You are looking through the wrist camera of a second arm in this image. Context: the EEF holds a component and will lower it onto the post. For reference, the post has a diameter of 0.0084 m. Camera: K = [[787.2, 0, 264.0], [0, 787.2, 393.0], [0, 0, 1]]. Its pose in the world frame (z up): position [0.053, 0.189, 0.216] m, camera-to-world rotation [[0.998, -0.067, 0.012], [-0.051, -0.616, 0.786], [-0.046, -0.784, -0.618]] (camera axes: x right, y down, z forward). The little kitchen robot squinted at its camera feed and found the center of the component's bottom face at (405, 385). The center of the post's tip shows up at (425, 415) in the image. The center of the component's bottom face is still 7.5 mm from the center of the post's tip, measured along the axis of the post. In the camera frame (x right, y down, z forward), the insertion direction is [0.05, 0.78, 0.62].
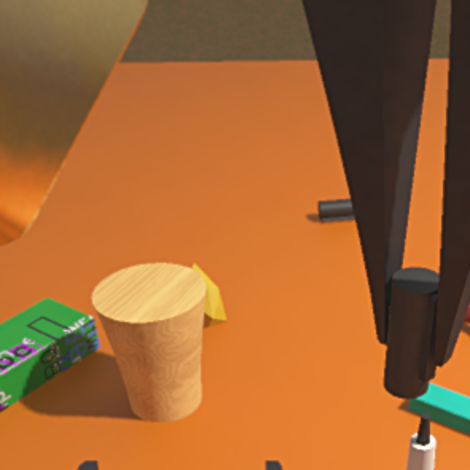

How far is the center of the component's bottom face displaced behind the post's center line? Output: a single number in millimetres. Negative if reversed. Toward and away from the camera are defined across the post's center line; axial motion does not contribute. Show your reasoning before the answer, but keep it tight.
Bottom at (405, 385), post at (425, 415)
Gap along the axis ≈ 7.5 mm
Pushed straight on, it lands at (404, 405)
Its miss has a component of 8.1 px away from the viewer
Scale that way ≈ 2.18 px/mm
Offset = 8.1 / 2.18 = 3.7 mm
=> 3.7
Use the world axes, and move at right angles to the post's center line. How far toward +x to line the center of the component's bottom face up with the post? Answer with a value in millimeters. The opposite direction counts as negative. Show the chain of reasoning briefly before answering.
Move to the right ≈ 6.4 mm, along [0.97, -0.25, 0.00]
Move away from the viewer ≈ -3.7 mm, along [0.25, 0.97, 0.00]
x: 6.4 × 0.97 + -3.7 × 0.25 = 5.3 mm
=> 5.3
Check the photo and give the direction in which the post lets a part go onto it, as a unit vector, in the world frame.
[0.00, 0.00, -1.00]
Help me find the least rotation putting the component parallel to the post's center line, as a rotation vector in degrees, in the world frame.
[-2, -1, 0]
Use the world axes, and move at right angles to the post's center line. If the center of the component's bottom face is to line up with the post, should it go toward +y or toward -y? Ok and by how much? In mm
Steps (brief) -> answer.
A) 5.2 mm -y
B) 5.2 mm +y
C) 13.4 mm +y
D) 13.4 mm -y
Move to the right ≈ 6.4 mm, along [0.97, -0.25, 0.00]
Move away from the viewer ≈ -3.7 mm, along [0.25, 0.97, 0.00]
y: 6.4 × -0.25 + -3.7 × 0.97 = -5.2 mm
=> A
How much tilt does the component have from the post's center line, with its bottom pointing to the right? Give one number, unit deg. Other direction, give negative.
-1
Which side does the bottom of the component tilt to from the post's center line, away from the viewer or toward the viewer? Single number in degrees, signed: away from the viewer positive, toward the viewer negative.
1
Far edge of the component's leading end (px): (407, 371)
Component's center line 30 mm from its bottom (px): (415, 297)
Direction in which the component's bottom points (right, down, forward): [0.03, 0.77, 0.64]
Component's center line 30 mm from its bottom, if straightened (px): (413, 295)
